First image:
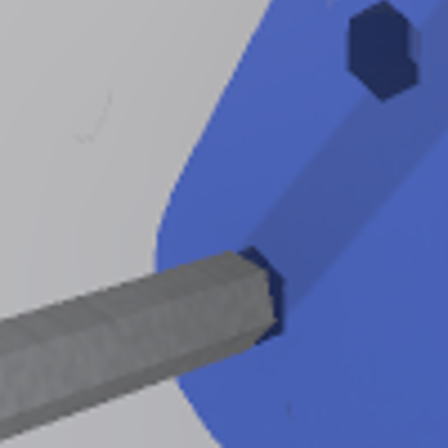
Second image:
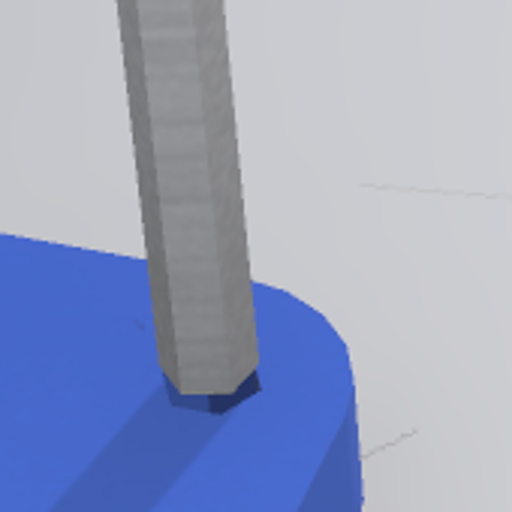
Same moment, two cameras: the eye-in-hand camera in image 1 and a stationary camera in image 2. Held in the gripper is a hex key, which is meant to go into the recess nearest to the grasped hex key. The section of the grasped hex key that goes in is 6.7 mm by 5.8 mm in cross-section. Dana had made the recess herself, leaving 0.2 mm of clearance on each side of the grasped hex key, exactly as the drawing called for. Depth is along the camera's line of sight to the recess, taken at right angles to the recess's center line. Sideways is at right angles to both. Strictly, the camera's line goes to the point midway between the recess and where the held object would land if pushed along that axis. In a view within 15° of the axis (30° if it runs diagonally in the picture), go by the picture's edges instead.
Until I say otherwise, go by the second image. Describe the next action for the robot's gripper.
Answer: Roll the hex key 17° clockwise, as seen from its rear end. Then push it straight in.
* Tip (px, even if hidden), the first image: (242, 298)
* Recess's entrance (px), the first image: (251, 296)
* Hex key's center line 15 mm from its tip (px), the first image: (103, 345)
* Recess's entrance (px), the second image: (211, 380)
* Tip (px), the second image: (209, 369)
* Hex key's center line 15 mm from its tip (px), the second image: (190, 194)
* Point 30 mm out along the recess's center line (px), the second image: (172, 20)
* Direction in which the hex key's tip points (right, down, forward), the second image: [0.04, 0.71, 0.70]
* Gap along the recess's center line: 1 mm
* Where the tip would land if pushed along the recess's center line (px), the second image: (210, 381)
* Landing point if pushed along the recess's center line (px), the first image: (252, 295)
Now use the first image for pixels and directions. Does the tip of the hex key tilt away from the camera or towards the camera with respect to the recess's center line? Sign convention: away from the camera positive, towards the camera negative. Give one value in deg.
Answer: 0
